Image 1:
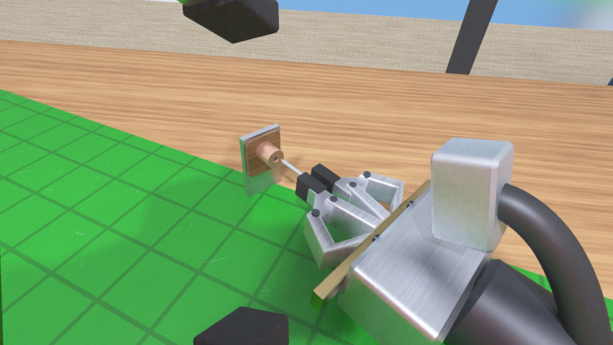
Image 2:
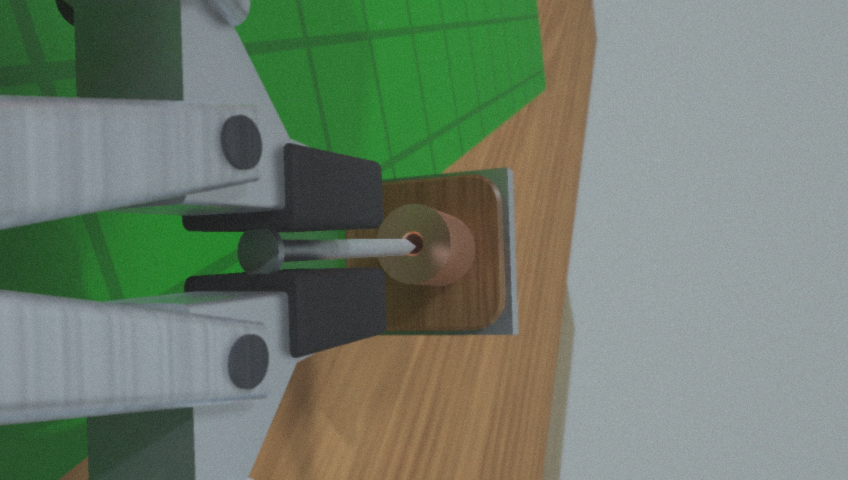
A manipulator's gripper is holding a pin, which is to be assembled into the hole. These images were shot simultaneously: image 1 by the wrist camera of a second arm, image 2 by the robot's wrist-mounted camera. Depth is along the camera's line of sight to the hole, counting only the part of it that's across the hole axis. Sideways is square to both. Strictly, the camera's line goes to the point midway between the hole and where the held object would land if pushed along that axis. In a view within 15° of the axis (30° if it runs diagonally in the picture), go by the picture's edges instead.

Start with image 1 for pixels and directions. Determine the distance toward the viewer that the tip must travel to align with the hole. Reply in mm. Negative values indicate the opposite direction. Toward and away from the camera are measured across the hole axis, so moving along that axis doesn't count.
-1

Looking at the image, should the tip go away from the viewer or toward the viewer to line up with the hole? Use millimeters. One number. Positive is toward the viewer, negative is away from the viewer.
-1

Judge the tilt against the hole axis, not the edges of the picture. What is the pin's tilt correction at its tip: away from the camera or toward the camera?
The tip needs 7° away from the camera.

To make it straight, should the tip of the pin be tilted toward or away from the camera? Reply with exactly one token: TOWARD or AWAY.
AWAY

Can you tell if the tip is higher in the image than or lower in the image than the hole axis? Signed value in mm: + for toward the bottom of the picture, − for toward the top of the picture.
-2

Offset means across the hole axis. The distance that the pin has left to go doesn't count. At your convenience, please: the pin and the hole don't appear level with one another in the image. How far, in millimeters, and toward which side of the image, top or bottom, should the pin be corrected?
Toward the bottom, 2 mm

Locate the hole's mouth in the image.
[276, 159]

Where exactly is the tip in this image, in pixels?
[280, 159]

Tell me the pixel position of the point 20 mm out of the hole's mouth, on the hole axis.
[294, 174]

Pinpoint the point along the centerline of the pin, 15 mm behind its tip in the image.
[296, 170]

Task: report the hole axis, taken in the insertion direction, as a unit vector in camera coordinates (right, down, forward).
[-0.66, -0.50, 0.57]

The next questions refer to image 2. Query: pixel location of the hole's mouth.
[412, 243]

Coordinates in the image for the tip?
[414, 246]

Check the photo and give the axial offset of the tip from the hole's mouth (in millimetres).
4 mm

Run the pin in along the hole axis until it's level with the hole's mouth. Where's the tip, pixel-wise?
[423, 248]

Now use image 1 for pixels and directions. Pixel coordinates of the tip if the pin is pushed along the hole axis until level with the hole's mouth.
[277, 156]

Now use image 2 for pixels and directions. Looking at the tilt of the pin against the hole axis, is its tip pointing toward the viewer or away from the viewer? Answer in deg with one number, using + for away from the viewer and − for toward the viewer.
-3

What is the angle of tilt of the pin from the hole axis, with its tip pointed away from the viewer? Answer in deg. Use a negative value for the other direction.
-3
